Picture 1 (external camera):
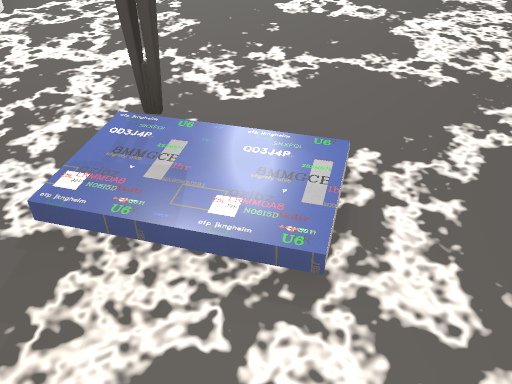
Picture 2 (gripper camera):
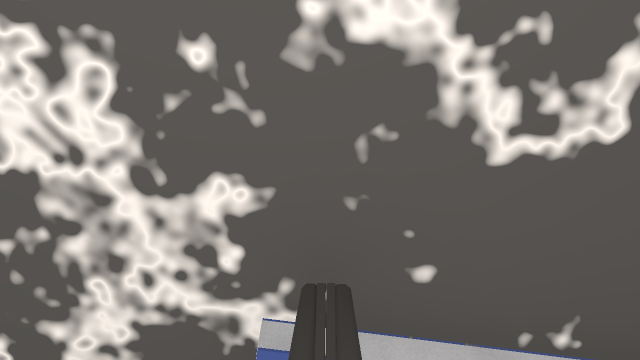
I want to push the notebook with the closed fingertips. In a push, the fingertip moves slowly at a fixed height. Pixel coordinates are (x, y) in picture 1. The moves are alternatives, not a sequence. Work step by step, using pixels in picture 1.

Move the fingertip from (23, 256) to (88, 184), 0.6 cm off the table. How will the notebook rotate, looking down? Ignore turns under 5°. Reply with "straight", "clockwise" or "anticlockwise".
Center of mass: (202, 177)
Looking along the push, its line passes 5.9 cm left of the center of mass.
Pushing on the left turns it clockwise.
Answer: clockwise

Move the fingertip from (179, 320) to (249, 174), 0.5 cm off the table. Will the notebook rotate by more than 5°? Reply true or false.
Center of mass: (202, 177)
Looking along the push, its line passes 2.4 cm right of the center of mass.
Pushing on the right turns it counterclockwise.
Answer: true

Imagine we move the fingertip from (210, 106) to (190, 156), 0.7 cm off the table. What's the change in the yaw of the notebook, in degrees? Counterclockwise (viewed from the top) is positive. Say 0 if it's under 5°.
Center of mass: (202, 177)
Looking along the push, its line passes 1.1 cm right of the center of mass.
Pushing on the right turns it counterclockwise.
Answer: 9

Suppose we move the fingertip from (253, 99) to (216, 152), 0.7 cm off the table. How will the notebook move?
Center of mass: (202, 177)
Looking along the push, its line passes 0.2 cm right of the center of mass.
That leaves almost no lever to turn it.
Answer: It slides along with almost no turn.

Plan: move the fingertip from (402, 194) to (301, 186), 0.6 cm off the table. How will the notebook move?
Center of mass: (202, 177)
Looking along the push, its line passes 0.1 cm left of the center of mass.
That leaves almost no lever to turn it.
Answer: It slides along with almost no turn.
